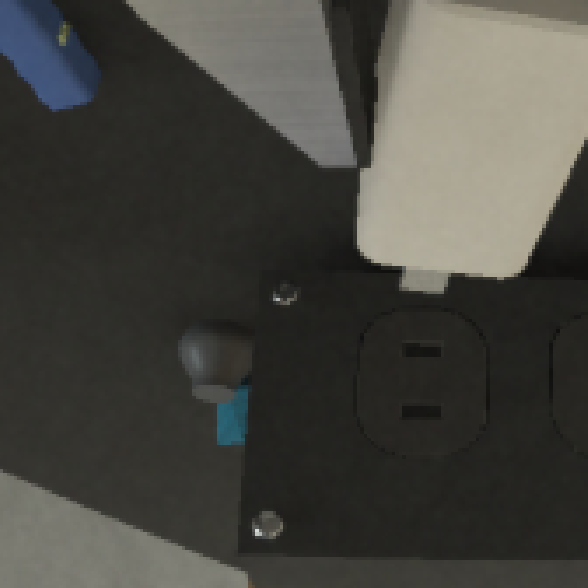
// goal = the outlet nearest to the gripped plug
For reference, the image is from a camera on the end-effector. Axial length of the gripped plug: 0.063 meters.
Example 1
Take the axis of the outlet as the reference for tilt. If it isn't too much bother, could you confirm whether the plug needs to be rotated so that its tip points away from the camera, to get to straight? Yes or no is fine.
Yes
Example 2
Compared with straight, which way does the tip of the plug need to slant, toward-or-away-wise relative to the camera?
Away from the camera
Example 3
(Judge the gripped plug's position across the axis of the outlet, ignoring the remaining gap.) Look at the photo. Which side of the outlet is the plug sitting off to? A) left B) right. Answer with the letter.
A
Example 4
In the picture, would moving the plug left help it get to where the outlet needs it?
No
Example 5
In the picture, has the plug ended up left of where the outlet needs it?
Yes
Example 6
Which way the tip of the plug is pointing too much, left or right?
It points too much to the left.
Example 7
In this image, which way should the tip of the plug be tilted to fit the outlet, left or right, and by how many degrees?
Right, 8 degrees
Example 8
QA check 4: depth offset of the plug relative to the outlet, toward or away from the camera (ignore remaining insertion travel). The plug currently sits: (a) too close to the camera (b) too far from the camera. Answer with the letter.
a
